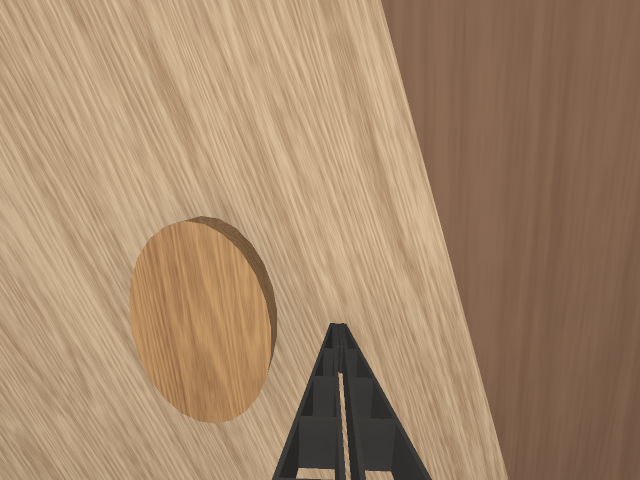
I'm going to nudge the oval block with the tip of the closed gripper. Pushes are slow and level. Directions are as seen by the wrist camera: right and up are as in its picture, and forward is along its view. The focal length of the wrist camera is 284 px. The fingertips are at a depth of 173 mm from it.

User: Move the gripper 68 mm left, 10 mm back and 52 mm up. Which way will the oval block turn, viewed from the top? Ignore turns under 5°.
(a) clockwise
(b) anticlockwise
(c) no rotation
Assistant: b

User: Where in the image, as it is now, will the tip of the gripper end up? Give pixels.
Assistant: (219, 250)

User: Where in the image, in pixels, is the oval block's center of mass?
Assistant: (208, 321)

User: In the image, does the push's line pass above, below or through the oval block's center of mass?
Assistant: Above it

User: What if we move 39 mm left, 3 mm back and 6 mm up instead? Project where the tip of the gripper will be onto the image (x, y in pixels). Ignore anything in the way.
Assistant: (273, 326)

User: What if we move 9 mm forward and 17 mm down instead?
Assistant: (336, 356)

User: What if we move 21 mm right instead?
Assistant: (371, 335)

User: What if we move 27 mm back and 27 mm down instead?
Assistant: (340, 405)

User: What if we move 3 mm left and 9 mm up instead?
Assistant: (331, 320)
